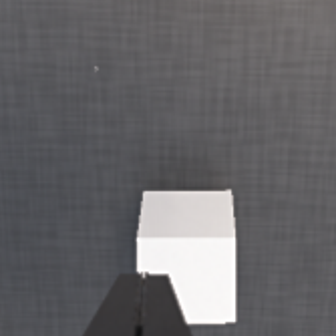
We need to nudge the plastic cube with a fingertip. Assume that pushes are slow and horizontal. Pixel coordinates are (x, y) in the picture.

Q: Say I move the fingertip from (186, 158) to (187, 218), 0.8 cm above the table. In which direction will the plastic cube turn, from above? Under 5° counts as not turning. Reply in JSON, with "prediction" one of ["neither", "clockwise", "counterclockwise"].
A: {"prediction": "neither"}
